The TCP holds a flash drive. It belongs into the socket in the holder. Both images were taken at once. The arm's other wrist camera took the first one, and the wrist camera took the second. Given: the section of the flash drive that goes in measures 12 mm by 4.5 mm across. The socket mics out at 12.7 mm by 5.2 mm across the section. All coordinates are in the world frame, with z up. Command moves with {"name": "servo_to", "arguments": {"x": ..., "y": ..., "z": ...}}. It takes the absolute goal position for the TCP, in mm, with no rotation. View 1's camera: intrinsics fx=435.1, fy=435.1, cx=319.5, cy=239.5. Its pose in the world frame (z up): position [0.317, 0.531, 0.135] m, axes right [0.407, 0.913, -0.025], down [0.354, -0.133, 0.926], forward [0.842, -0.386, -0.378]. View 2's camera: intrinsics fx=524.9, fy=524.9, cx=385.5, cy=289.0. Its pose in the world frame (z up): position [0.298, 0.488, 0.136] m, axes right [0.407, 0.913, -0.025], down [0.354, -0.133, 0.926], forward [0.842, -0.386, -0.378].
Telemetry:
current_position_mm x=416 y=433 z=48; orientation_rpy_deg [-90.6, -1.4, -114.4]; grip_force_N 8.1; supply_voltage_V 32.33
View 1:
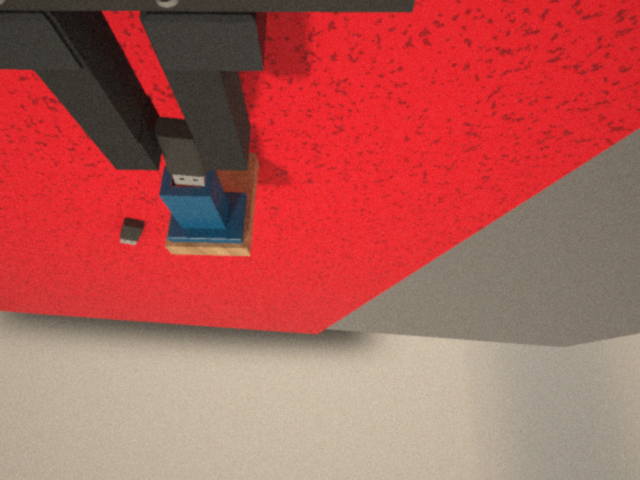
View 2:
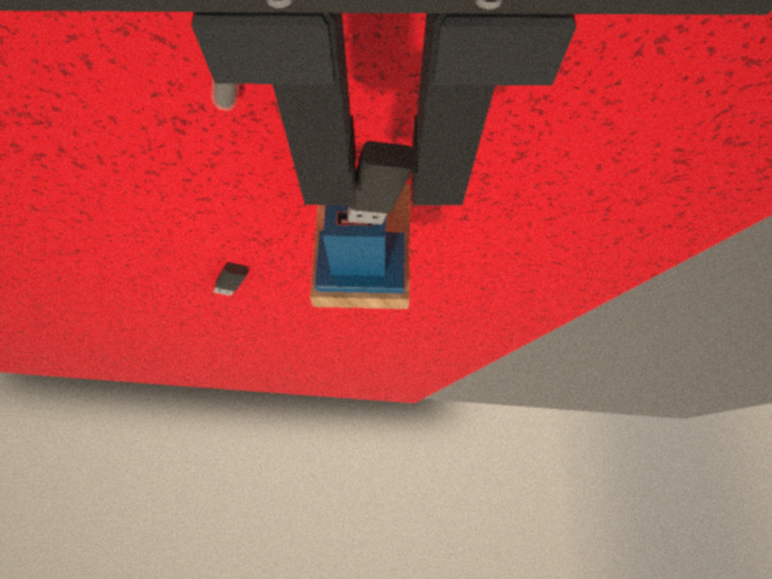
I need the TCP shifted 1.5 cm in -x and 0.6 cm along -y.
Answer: {"name": "servo_to", "arguments": {"x": 401, "y": 427, "z": 48}}

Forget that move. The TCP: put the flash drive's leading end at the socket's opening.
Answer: {"name": "servo_to", "arguments": {"x": 421, "y": 426, "z": 44}}
